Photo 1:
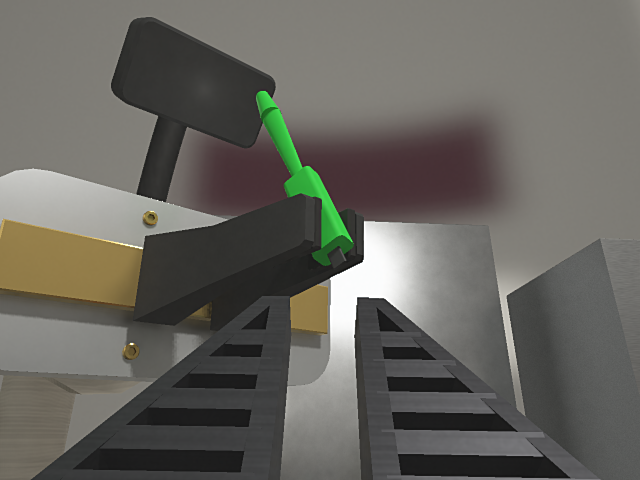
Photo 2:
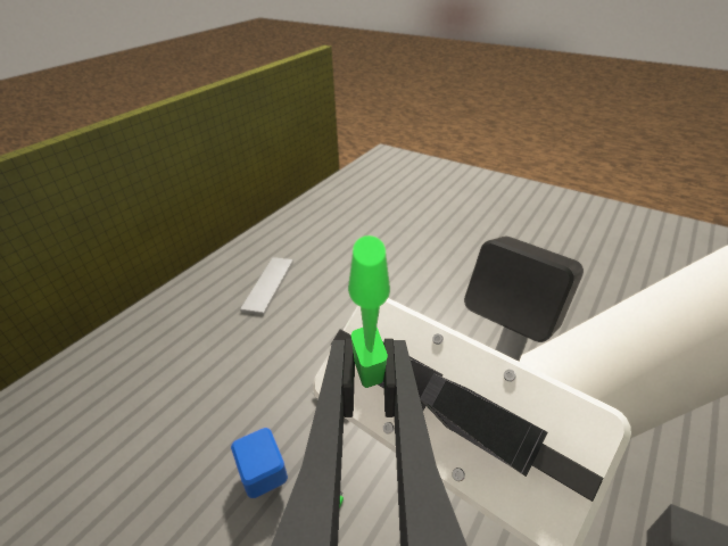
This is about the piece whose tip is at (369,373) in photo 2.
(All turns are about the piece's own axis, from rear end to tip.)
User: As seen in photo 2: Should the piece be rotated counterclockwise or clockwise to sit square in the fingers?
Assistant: Clockwise
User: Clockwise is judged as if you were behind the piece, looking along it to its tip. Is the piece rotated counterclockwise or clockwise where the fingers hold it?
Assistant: Counterclockwise
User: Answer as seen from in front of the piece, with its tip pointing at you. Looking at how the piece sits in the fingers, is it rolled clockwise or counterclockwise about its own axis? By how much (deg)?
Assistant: Clockwise, 19°
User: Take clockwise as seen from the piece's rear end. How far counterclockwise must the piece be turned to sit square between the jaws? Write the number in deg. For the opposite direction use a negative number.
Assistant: -19
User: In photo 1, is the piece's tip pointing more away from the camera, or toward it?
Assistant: Toward
